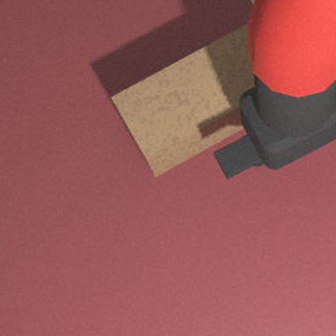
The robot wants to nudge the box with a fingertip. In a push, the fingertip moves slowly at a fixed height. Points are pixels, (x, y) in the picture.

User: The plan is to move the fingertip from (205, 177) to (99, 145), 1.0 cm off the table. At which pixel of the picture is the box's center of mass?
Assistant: (200, 101)

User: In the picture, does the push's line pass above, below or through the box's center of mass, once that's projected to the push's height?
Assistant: Below it

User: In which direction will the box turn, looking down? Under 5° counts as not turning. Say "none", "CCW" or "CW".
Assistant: CW
